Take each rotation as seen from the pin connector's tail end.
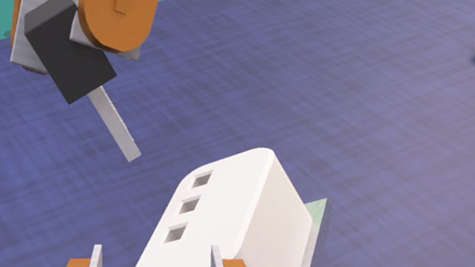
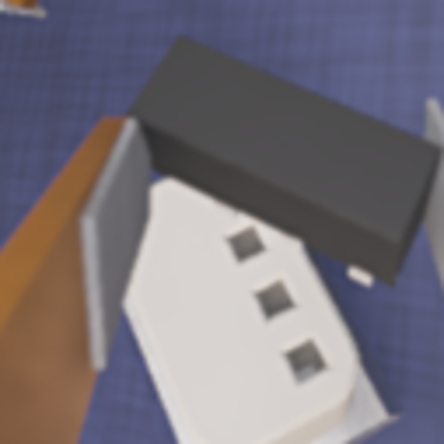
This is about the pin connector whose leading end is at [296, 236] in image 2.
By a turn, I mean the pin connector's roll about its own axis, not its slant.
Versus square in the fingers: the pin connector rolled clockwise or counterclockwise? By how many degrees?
clockwise, 27 degrees
